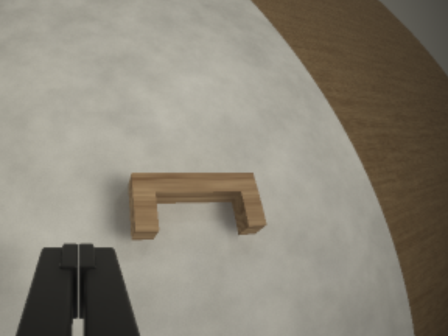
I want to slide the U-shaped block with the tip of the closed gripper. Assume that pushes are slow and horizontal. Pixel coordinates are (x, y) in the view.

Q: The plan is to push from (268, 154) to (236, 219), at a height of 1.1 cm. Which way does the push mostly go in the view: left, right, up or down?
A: down

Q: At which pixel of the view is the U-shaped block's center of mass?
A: (196, 197)

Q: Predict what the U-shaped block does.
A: It slides, and turns clockwise by about 35° (seen from above).
